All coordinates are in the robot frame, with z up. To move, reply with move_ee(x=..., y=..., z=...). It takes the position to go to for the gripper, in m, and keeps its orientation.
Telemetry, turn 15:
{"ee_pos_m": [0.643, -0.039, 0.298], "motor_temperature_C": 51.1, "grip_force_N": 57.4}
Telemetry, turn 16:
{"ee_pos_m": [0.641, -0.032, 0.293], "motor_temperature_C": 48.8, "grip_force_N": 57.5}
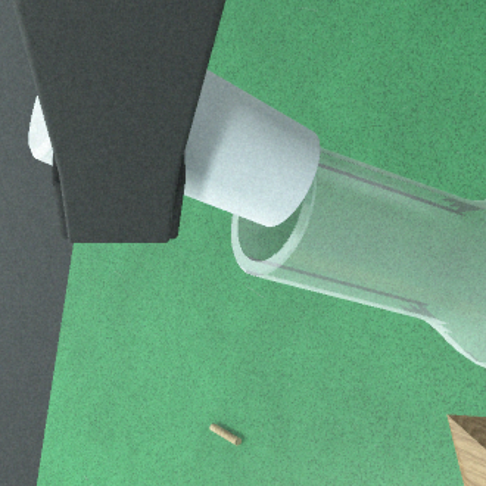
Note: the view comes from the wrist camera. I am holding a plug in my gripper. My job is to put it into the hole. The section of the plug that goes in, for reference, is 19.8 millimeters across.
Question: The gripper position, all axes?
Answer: [0.641, -0.032, 0.293]
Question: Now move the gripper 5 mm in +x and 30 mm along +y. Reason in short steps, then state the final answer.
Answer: Now at [0.641, -0.032, 0.293]
Move by [0.005, 0.030, 0.000]
x: 0.641 + 0.005 = 0.646
y: -0.032 + 0.030 = -0.002
z: 0.293 + 0.000 = 0.293
Final answer: move_ee(x=0.646, y=-0.002, z=0.293)
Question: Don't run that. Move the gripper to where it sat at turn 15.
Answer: move_ee(x=0.643, y=-0.039, z=0.298)
